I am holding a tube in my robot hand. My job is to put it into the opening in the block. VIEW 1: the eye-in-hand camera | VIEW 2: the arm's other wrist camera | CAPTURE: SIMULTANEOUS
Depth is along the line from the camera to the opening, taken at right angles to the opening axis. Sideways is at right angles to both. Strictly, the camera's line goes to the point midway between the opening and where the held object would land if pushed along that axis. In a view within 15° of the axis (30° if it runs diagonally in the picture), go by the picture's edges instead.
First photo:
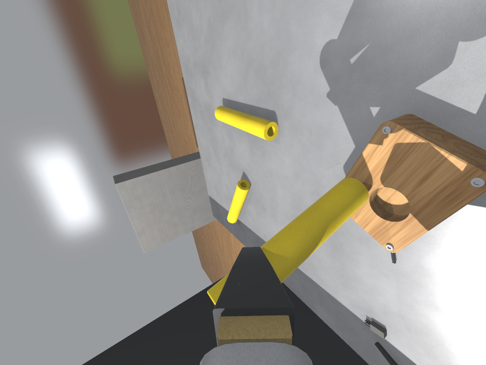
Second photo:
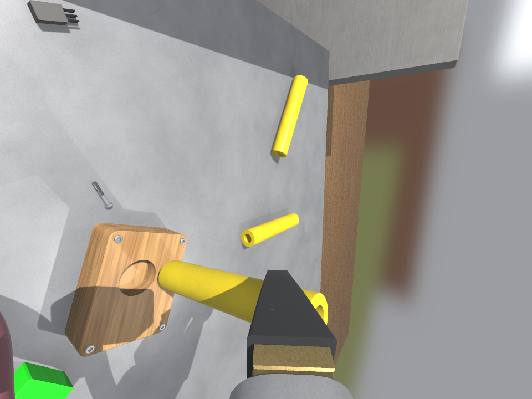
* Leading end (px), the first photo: (353, 190)
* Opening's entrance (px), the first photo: (388, 204)
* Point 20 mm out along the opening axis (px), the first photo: (373, 215)
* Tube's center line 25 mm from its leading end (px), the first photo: (333, 208)
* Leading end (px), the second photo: (172, 274)
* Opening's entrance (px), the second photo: (138, 277)
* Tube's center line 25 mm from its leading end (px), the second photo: (191, 280)
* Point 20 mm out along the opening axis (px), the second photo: (153, 287)
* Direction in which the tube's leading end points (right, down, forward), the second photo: [-0.79, 0.04, 0.62]
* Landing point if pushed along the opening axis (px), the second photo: (166, 271)
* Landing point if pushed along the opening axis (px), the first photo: (359, 186)
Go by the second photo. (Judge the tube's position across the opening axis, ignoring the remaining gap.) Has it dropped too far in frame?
No
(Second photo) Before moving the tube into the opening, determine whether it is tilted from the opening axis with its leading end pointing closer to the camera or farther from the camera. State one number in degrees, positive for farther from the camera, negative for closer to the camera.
+9
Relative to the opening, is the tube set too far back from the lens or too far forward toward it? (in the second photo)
Too far back from the lens, 18.1 mm.
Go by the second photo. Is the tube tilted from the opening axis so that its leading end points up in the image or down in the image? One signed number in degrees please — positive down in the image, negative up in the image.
+5
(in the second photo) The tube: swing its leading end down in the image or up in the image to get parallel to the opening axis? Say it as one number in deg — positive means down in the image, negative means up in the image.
-5
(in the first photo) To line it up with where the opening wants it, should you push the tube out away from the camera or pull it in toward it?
Pull in
